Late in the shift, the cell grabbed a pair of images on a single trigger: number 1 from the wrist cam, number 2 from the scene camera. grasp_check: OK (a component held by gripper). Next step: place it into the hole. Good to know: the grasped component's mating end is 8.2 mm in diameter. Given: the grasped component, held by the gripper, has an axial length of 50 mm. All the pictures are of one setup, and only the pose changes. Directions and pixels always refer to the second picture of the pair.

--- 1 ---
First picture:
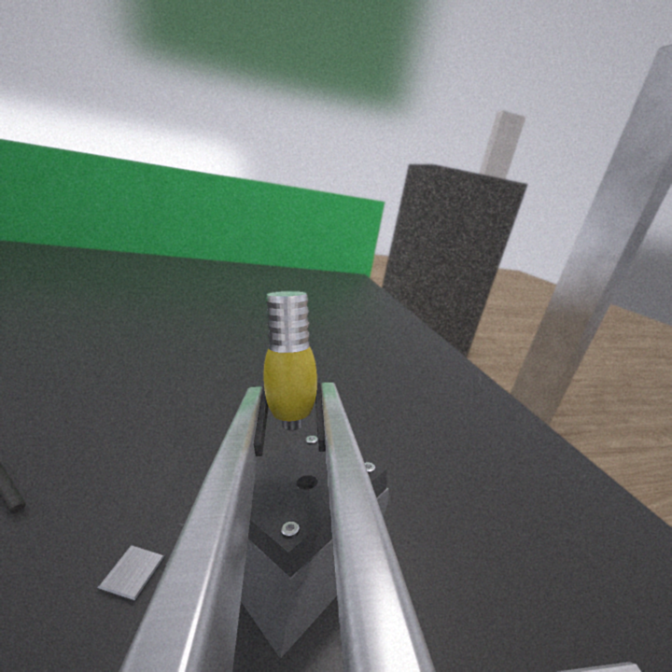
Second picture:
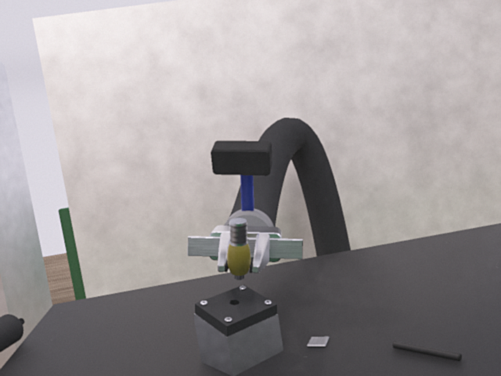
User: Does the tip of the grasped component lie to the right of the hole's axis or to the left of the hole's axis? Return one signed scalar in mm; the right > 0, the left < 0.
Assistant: 4.1
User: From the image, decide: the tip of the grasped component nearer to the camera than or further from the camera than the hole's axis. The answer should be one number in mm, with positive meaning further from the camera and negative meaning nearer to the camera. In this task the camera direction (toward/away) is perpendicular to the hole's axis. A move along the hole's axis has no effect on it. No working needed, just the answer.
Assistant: -2.4
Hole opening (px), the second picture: (234, 302)
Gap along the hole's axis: 23.9 mm

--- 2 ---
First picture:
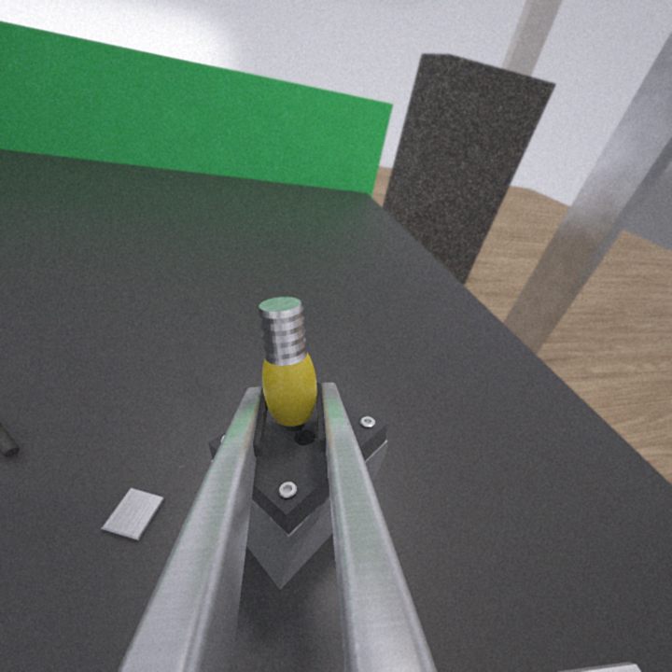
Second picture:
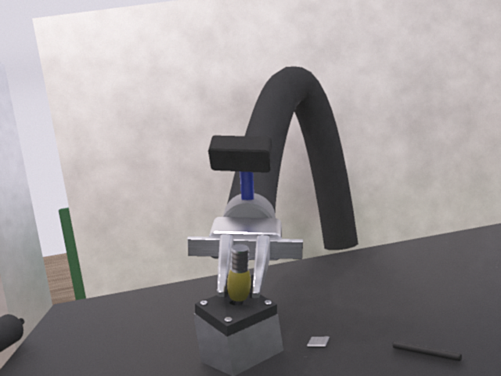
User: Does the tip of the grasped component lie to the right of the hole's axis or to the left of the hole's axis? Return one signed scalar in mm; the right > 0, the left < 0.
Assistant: 3.3
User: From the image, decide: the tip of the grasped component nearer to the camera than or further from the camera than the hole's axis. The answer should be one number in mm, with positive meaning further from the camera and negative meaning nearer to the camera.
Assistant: -4.7
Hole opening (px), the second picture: (234, 302)
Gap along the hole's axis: 2.4 mm
